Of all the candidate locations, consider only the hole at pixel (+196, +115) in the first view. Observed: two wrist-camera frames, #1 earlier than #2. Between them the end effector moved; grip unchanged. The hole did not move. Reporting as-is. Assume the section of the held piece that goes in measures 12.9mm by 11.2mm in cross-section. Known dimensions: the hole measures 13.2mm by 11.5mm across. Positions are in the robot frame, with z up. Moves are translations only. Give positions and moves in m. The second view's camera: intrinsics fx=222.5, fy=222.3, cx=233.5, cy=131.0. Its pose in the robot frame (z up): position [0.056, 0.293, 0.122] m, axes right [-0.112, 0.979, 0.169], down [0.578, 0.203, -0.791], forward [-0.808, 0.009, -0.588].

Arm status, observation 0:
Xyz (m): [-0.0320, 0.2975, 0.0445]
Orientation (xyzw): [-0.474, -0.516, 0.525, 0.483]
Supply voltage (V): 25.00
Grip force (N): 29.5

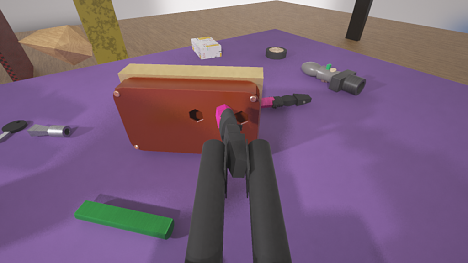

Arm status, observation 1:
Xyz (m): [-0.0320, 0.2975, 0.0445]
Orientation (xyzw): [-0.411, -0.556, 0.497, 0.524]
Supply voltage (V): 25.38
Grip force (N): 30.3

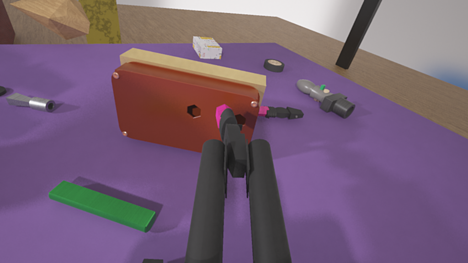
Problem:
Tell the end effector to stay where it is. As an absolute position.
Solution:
[-0.0320, 0.2975, 0.0445]
